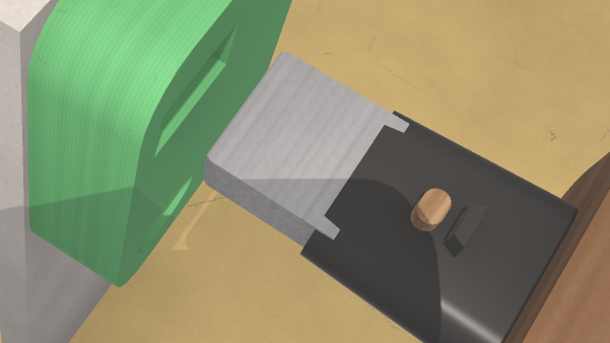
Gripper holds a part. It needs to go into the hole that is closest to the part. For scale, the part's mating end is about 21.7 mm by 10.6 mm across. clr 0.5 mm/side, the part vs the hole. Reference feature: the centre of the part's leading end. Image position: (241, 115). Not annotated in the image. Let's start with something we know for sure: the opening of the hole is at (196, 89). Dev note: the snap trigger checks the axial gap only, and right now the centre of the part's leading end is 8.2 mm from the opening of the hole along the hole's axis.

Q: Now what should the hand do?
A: Twist the part 12 degrees clockwise, as seen from its back end. Then slide it straight in.
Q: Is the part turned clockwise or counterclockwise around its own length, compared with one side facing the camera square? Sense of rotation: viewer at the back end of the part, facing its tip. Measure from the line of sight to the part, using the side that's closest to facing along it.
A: clockwise
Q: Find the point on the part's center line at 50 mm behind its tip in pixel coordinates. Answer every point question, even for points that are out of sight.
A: (533, 296)
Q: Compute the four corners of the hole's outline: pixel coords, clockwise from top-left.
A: (239, 20), (226, 64), (154, 157), (162, 117)
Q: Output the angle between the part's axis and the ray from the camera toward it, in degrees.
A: 81 degrees
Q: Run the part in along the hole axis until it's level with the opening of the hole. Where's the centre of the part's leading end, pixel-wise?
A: (196, 90)
